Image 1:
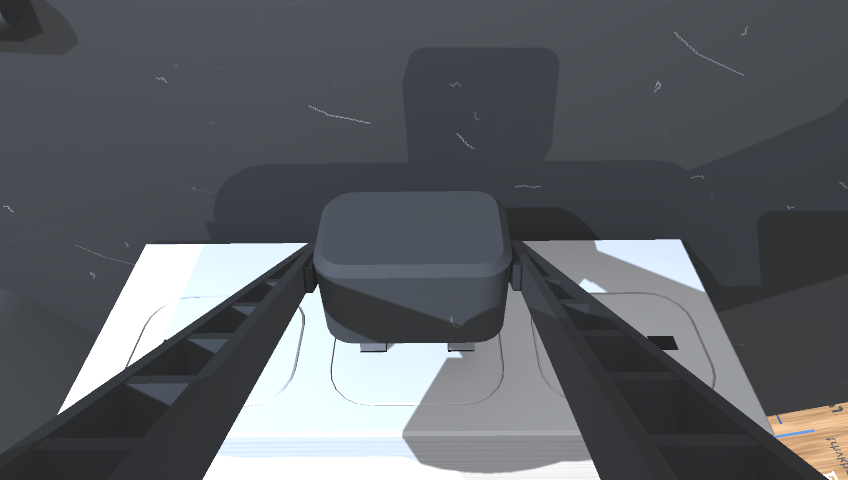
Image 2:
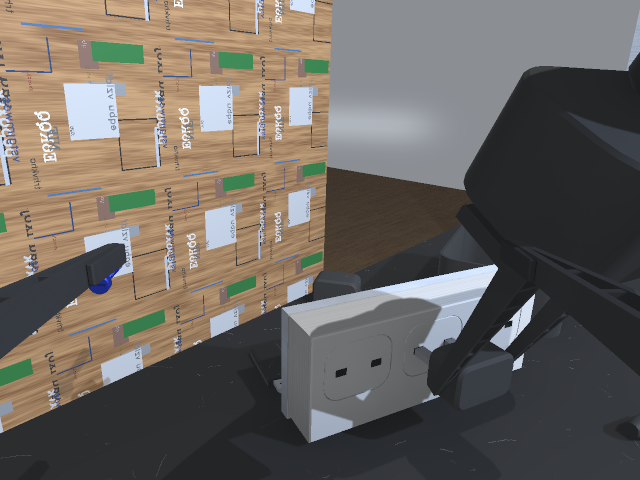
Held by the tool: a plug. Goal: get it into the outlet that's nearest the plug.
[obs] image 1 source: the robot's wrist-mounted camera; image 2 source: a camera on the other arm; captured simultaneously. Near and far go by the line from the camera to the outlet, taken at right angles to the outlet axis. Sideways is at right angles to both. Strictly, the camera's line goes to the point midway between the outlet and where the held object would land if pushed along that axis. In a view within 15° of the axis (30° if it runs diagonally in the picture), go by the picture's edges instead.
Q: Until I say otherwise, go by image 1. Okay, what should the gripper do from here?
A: It's lined up and straight, so guide it straight in.
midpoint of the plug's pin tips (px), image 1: [417, 345]
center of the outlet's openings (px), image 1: [417, 344]
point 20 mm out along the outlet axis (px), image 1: [415, 292]
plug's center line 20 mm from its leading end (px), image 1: [415, 292]
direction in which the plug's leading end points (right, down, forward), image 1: [0.01, 0.73, 0.69]
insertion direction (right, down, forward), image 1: [0.01, 0.73, 0.68]
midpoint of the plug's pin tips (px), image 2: [433, 345]
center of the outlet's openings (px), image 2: [433, 346]
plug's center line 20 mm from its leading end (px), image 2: [458, 363]
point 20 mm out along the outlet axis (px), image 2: [457, 363]
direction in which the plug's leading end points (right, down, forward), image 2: [-0.47, -0.29, 0.83]
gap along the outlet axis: 0.2 mm
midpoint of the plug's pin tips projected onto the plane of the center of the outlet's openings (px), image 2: [433, 345]
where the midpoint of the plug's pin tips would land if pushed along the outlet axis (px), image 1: [417, 345]
